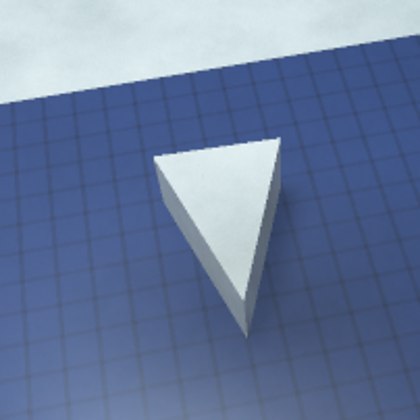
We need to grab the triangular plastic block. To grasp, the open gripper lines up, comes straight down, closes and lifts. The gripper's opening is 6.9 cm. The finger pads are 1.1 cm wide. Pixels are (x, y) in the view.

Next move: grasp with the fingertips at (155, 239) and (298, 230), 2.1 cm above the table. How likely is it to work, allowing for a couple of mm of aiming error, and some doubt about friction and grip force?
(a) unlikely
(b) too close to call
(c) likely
c
